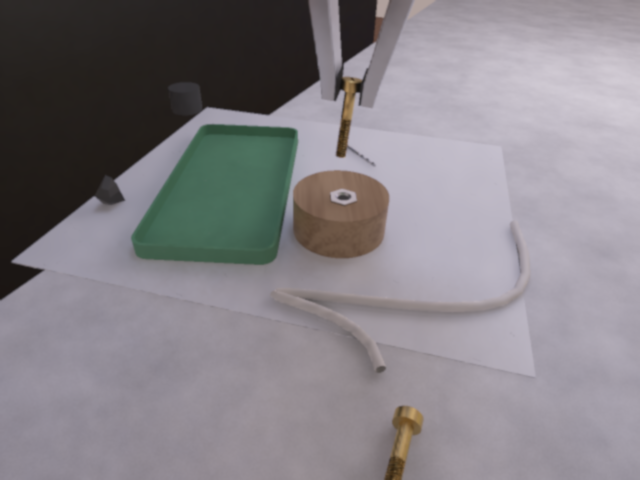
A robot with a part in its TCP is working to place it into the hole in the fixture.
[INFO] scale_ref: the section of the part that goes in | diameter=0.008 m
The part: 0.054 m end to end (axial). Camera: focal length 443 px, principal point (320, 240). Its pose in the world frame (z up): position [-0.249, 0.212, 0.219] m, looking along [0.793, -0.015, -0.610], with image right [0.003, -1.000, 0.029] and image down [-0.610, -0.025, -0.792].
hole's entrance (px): (343, 196)
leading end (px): (340, 156)
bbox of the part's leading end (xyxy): [335, 154, 345, 158]
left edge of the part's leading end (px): (335, 155)
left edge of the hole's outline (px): (337, 195)
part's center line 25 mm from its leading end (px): (345, 122)
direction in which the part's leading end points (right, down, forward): [-0.12, 0.85, 0.52]
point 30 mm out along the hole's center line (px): (345, 161)
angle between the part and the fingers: 17°
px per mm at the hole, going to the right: 1.3
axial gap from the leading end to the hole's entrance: 35 mm
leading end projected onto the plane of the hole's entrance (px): (337, 197)
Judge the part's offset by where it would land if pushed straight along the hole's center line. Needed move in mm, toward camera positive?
-2 mm
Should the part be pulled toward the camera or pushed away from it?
pushed
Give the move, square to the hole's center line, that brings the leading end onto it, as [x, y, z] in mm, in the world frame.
[1.9, -4.3, 0.0]
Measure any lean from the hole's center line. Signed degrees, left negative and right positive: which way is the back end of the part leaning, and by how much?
+5°
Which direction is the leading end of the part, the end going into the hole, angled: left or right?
left
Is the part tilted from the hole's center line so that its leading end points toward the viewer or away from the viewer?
toward
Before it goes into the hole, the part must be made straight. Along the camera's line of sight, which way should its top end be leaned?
Toward the camera
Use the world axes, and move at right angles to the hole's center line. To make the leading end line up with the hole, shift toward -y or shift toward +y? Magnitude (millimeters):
4 mm -y
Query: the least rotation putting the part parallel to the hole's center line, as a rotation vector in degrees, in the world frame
[-5, -6, 0]
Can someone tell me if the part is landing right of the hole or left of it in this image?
It's landing left of it.
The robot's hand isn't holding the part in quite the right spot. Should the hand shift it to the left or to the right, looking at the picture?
It should shift it to the right.
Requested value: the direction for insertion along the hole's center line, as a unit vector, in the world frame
[0.00, 0.00, -1.00]
